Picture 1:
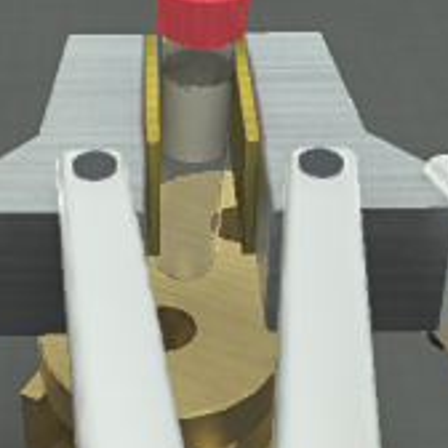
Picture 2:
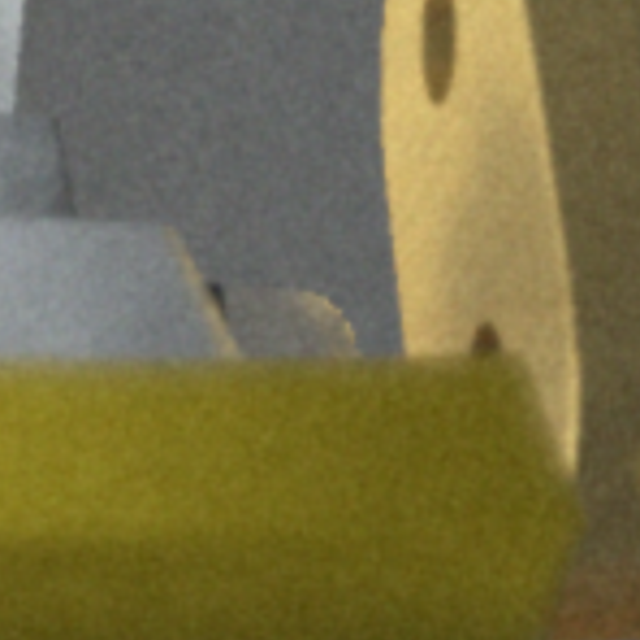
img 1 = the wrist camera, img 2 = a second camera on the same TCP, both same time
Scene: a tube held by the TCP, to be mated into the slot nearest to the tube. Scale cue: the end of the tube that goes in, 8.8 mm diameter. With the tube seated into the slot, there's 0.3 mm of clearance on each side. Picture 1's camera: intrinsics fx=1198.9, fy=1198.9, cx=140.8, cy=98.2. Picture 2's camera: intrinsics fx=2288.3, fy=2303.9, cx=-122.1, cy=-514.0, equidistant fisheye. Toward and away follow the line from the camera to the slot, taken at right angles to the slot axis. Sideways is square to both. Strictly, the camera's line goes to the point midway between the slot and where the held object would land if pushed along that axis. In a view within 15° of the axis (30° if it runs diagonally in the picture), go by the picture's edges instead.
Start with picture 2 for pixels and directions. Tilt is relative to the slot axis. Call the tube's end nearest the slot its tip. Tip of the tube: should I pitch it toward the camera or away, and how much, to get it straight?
Toward, 4°
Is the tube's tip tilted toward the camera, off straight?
No.
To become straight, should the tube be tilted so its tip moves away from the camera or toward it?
It should be tilted so its tip moves toward the camera.
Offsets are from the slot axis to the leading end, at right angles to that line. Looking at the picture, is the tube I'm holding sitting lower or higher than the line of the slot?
higher
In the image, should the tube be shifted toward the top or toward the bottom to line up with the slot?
Toward the bottom
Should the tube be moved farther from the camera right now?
Yes
